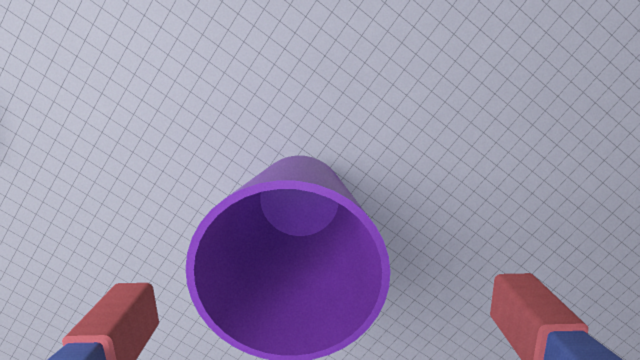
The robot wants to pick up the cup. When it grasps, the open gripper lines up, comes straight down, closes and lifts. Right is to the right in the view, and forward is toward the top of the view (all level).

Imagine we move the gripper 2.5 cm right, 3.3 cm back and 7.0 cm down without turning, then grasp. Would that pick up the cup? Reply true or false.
true

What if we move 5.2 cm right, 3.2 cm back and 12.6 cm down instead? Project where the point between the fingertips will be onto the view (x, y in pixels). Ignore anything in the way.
(408, 219)
